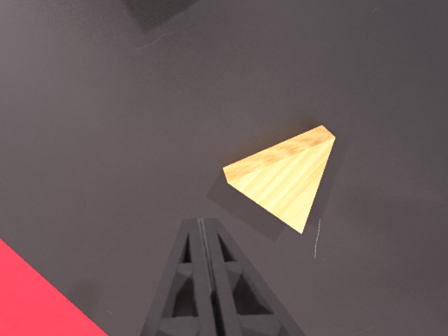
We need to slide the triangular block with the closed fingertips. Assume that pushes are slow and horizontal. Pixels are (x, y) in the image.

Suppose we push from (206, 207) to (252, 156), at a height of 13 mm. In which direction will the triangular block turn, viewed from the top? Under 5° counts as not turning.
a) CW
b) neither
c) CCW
a
